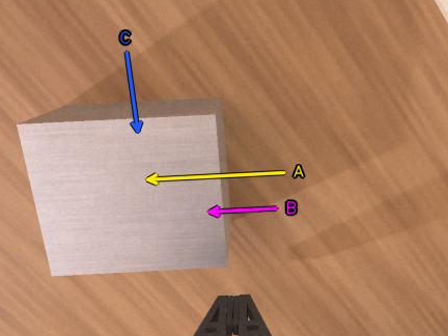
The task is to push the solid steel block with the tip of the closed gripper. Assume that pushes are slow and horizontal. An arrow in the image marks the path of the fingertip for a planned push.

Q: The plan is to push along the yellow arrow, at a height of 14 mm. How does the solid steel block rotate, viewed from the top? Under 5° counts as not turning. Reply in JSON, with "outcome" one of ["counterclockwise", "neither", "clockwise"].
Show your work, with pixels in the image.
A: The push goes from [284, 172] to [147, 179].
In the image, it goes mostly left.
The center of mass is at [141, 181].
The push's line passes through the center of mass.
Pushing left, through the center of mass, slides it with almost no turn.
Answer: {"outcome": "neither"}
